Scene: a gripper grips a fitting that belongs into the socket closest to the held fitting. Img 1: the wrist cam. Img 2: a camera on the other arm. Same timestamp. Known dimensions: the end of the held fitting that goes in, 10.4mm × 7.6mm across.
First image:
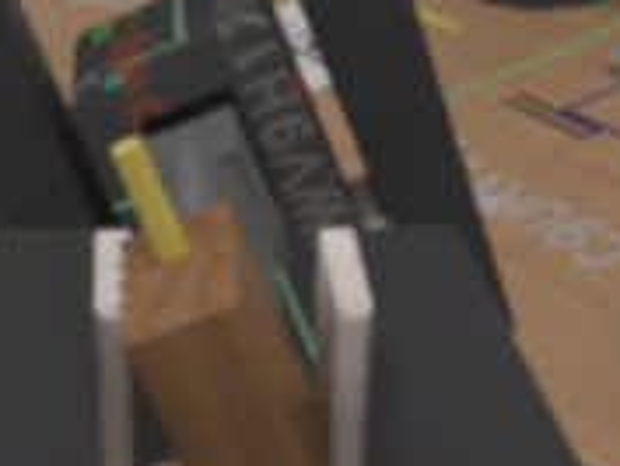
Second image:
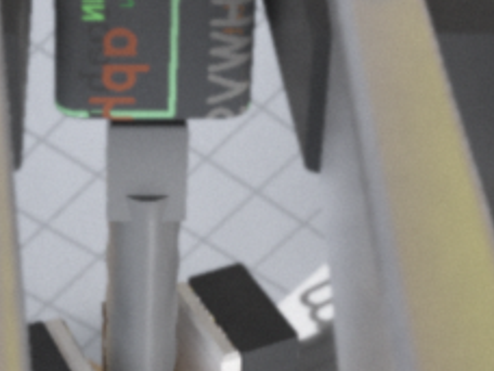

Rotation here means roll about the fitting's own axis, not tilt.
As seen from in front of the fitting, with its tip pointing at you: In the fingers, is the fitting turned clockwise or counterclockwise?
clockwise
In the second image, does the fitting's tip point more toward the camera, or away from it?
toward
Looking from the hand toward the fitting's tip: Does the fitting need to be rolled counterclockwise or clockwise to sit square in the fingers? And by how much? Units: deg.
clockwise, 23°
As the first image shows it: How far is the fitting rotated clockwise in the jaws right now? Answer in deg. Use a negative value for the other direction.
-23
